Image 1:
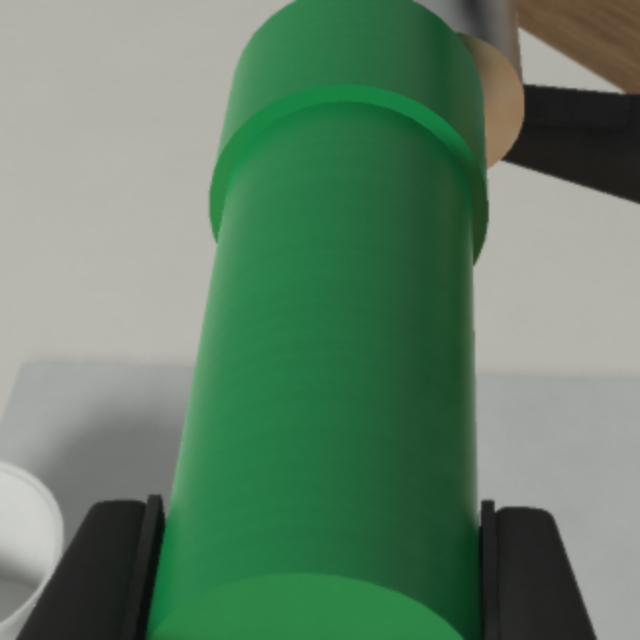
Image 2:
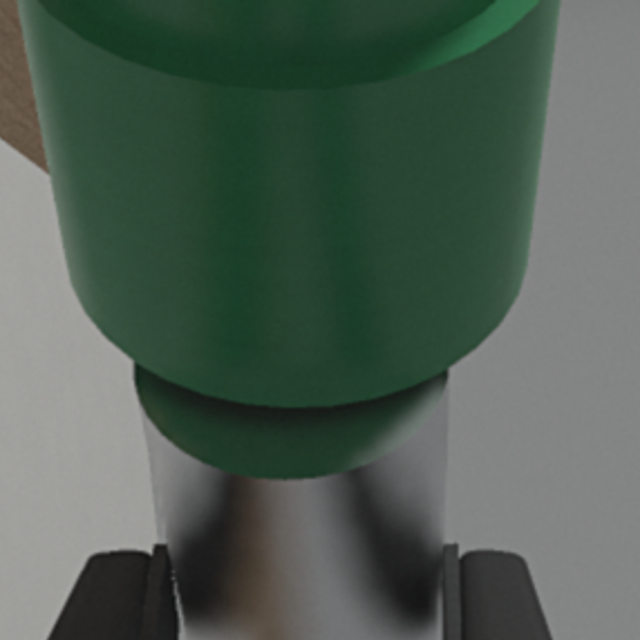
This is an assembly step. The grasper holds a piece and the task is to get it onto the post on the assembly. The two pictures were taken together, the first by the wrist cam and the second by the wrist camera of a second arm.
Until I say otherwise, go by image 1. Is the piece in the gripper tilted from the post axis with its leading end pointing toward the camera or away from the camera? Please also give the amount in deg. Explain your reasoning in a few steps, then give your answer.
If it were straight, the piece would be seen about 30° from end-on
It's seen about 28° from end-on
Its back end leans 30 - 28 = 2° toward the camera, so its leading end points away from the camera
=> 2 degrees away
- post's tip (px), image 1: (441, 110)
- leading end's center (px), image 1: (356, 111)
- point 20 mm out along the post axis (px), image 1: (442, 202)
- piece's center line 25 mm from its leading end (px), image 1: (348, 223)
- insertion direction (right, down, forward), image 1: [0.02, -0.74, 0.67]
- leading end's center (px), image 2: (298, 237)
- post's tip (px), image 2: (291, 357)
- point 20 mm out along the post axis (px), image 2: (269, 95)
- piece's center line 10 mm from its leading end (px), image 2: (294, 113)
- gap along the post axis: 0.7 mm
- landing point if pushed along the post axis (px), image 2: (299, 245)
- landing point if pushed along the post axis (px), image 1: (357, 109)
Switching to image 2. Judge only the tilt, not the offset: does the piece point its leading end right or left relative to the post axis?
left
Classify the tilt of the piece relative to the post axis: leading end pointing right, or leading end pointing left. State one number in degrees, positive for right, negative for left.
-2
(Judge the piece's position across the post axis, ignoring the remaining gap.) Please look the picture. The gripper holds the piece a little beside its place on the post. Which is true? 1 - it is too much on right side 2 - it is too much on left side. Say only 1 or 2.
1
